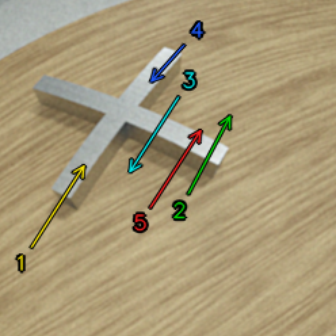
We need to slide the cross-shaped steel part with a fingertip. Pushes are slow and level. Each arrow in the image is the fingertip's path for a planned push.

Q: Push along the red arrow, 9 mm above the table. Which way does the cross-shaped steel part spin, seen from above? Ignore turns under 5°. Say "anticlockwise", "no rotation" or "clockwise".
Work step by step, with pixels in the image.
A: The push goes from (150, 207) to (200, 130).
In the image, it goes mostly up.
The center of mass is at (123, 118).
The push's line passes right of the center of mass.
Pushing up, right of the center of mass, turns it counterclockwise.
Answer: anticlockwise
